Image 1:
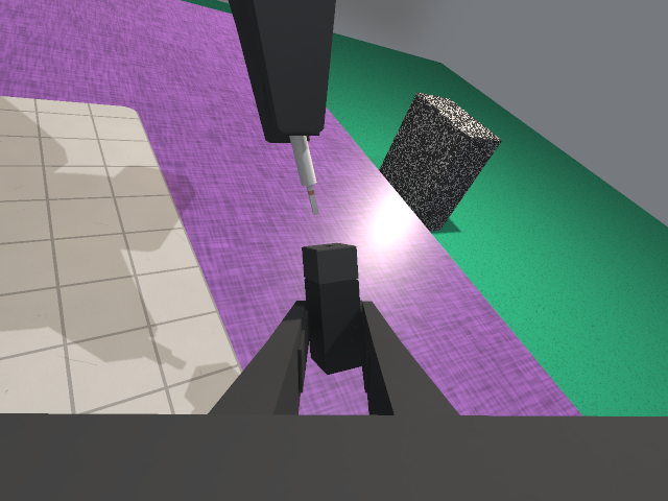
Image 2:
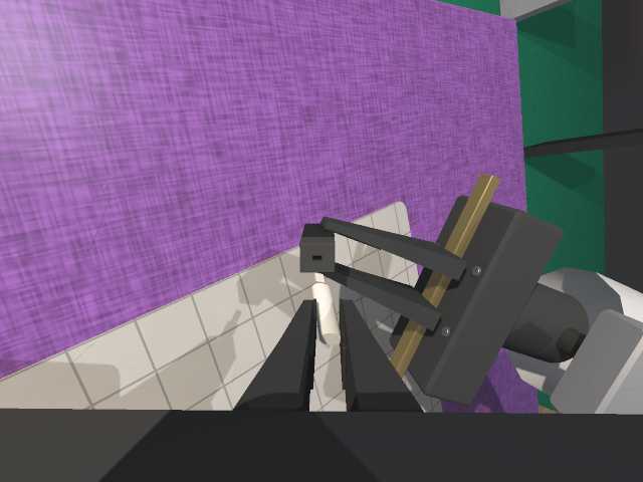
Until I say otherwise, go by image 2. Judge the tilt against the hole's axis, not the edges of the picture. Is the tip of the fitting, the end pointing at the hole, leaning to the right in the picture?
No
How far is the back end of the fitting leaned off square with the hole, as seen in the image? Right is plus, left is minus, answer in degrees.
8°
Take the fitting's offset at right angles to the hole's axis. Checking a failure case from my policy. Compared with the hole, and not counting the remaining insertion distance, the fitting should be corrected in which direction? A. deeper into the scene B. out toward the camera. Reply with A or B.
B
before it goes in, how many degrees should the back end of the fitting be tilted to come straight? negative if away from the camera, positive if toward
+11°
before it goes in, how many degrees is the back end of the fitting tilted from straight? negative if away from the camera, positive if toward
-11°
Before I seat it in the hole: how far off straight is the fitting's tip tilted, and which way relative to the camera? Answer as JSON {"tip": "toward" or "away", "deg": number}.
{"tip": "toward", "deg": 11}
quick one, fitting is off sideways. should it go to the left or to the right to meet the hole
to the left
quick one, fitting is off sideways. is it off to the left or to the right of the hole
to the right
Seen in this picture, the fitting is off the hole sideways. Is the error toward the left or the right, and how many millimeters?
Toward the right, 1.0 mm
